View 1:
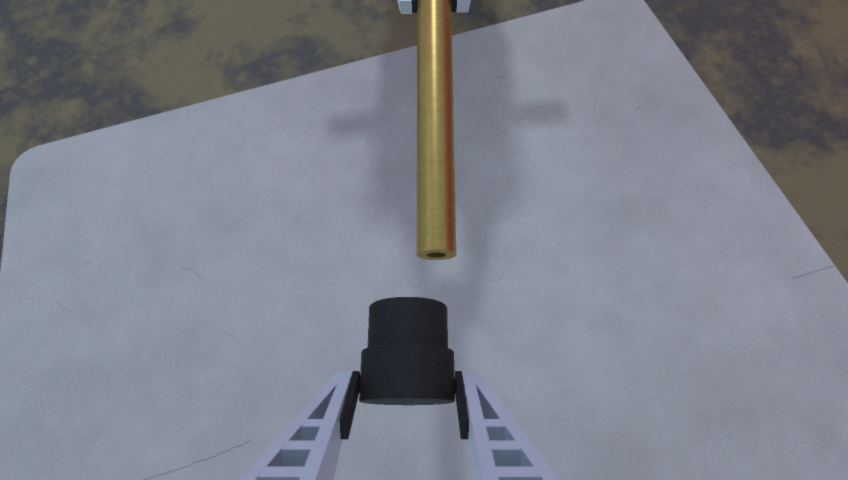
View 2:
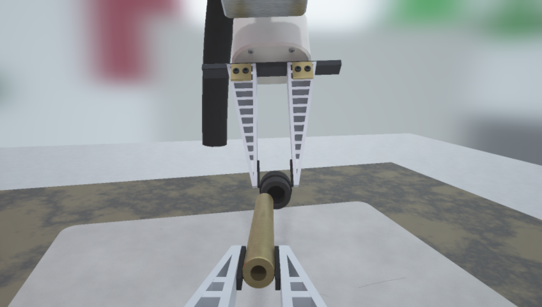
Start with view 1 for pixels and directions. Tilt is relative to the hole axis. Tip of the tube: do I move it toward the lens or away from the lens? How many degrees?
Toward the lens, 5°
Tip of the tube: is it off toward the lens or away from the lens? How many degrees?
Away from the lens, 5°
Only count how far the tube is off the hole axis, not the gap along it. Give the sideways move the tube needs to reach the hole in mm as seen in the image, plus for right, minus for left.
-7.5 mm
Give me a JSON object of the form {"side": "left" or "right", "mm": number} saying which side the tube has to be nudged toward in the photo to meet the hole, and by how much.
{"side": "left", "mm": 7.5}
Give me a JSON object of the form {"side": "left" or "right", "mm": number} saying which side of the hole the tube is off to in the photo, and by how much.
{"side": "right", "mm": 7.5}
